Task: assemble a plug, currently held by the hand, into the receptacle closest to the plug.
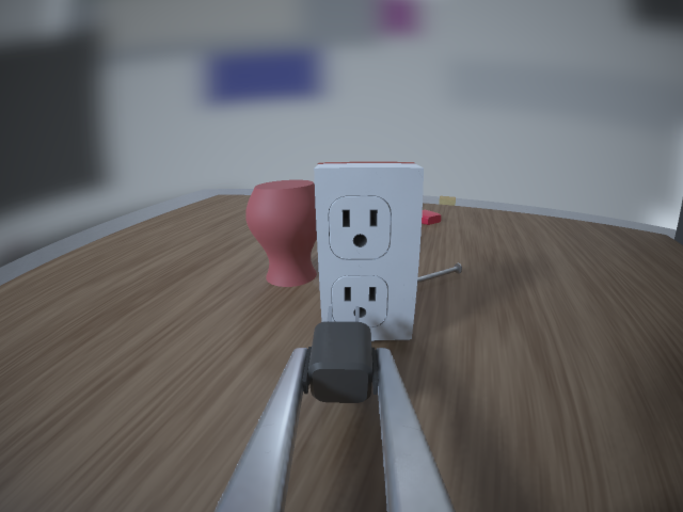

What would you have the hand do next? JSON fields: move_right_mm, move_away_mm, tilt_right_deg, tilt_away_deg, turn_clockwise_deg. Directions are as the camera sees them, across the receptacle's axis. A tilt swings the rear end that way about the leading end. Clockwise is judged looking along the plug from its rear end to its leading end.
{"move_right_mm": 8.1, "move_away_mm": -1.8, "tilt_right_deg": 1, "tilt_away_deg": -8, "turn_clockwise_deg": -1}
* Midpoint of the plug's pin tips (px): [343, 318]
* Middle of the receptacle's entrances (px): [359, 302]
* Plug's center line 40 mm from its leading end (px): [340, 384]
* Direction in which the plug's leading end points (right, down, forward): [0.04, -0.49, 0.87]
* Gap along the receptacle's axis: 12 mm
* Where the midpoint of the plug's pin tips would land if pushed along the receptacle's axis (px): [344, 306]
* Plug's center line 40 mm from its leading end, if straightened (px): [342, 374]
